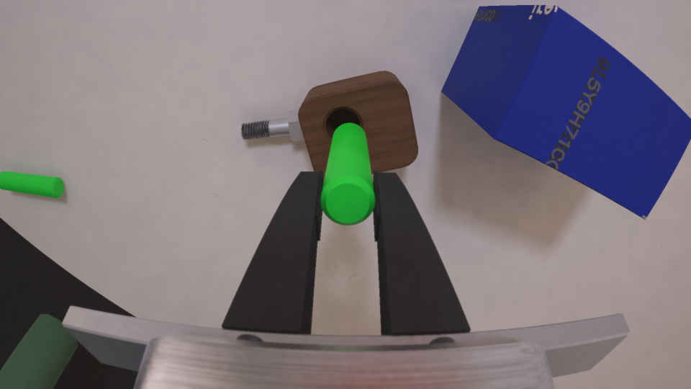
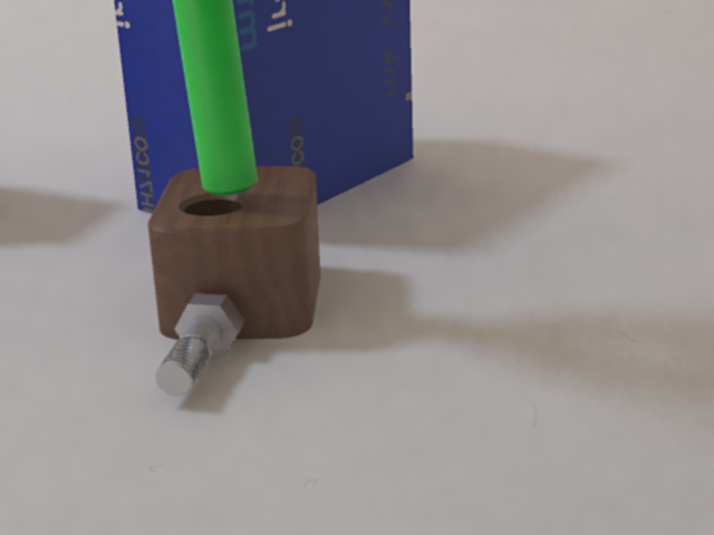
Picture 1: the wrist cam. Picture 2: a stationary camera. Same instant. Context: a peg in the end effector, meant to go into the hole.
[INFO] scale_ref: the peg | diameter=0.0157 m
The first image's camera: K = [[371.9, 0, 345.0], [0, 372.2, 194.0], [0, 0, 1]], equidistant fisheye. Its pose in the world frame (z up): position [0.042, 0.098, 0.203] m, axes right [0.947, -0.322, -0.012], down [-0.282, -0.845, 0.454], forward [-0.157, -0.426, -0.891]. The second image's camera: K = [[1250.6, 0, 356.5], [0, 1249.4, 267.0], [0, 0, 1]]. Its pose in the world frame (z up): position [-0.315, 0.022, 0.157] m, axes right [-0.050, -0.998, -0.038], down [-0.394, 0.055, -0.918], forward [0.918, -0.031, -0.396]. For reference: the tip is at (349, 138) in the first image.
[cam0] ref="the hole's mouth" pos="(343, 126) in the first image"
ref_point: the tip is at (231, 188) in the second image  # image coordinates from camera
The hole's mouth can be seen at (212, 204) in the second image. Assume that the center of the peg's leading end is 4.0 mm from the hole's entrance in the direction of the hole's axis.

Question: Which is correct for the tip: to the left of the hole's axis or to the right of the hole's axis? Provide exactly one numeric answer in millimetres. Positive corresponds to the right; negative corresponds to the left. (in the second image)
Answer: 5.5
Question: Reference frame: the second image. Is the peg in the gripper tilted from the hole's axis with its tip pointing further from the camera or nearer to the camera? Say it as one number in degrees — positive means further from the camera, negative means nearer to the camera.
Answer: -1
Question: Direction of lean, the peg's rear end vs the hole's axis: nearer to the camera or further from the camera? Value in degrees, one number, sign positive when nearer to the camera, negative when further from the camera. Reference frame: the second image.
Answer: -1
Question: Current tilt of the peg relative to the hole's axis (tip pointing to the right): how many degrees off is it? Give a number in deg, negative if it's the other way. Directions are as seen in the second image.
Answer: 4
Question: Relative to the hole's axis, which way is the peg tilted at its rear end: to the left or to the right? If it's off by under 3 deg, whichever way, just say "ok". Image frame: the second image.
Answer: left
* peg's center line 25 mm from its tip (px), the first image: (349, 153)
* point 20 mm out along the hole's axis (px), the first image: (342, 139)
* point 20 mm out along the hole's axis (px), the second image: (206, 137)
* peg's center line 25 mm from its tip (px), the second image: (218, 103)
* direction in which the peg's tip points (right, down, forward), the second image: [0.10, 0.92, 0.38]
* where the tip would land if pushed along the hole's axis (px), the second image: (232, 201)
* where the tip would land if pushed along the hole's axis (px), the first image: (349, 135)
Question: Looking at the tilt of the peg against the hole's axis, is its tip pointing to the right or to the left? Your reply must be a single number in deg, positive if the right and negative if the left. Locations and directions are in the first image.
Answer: 0
